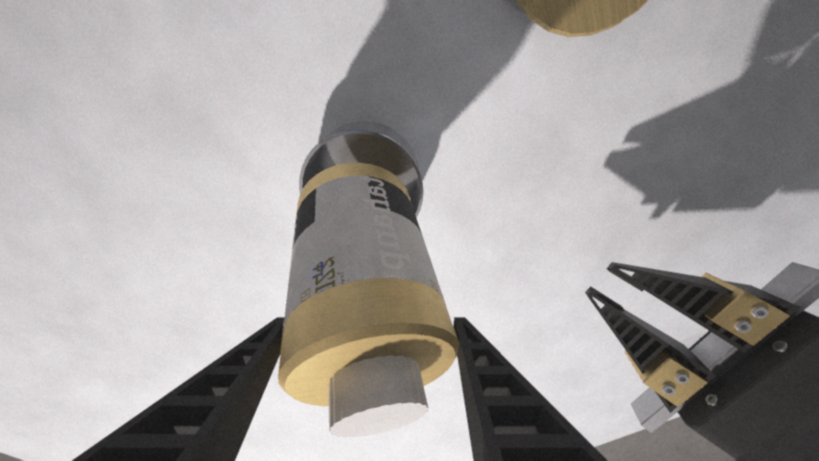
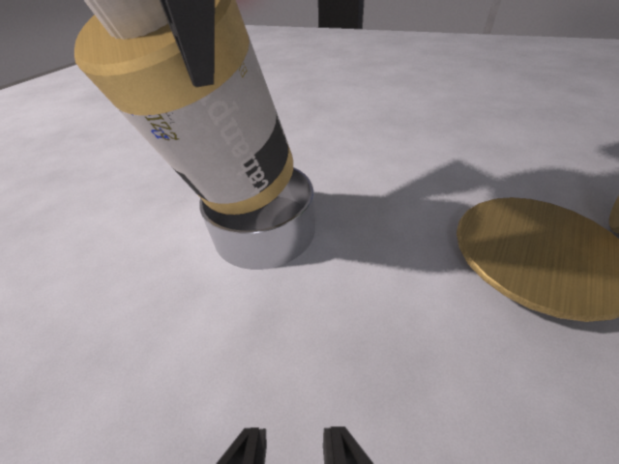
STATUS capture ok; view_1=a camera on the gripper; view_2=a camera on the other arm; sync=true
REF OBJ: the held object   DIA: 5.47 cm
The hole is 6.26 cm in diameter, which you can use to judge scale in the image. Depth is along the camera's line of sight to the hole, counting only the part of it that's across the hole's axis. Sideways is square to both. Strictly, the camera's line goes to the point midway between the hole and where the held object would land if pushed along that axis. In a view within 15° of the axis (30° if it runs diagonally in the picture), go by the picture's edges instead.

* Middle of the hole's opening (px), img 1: (362, 194)
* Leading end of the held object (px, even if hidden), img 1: (355, 209)
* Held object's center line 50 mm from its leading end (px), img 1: (365, 292)
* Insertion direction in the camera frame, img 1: [-0.04, -0.47, 0.88]
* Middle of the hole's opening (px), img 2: (256, 192)
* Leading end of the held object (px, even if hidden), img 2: (246, 173)
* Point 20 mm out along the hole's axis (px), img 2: (250, 162)
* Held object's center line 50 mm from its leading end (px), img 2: (198, 95)
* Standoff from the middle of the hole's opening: 13 mm
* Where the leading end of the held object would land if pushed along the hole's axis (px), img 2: (251, 192)
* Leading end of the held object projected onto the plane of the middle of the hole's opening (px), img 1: (359, 199)
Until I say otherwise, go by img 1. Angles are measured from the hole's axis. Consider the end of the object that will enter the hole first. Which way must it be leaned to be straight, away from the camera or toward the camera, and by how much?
Away from the camera, 12°
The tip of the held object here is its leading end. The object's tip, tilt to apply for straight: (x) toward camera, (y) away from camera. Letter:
y
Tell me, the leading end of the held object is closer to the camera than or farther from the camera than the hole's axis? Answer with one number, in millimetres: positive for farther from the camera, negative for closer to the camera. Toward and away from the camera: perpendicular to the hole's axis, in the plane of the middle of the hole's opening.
+3
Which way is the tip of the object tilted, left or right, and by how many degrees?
Left, 15 degrees
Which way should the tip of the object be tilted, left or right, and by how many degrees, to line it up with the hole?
Right, 15 degrees
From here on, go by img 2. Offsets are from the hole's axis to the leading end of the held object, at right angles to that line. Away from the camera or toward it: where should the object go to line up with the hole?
Toward it
